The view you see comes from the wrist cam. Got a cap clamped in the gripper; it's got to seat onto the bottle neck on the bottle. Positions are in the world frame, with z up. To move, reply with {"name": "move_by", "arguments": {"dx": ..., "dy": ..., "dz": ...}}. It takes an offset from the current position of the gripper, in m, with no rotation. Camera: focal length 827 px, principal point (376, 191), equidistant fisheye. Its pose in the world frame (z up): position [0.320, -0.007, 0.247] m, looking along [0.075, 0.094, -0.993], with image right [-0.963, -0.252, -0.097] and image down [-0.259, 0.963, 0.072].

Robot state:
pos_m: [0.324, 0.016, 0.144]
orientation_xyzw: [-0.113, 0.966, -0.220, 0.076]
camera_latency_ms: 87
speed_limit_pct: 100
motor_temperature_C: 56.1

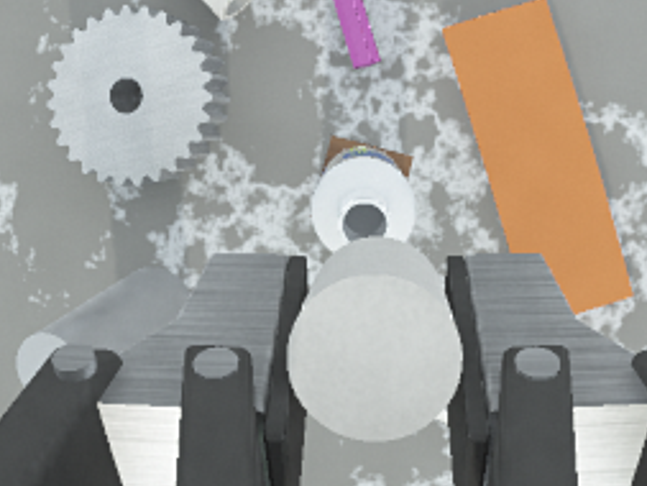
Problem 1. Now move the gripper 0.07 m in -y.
{"name": "move_by", "arguments": {"dx": 0.000, "dy": -0.070, "dz": 0.000}}

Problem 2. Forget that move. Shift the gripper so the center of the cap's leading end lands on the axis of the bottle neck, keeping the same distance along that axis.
{"name": "move_by", "arguments": {"dx": 0.001, "dy": -0.001, "dz": 0.000}}
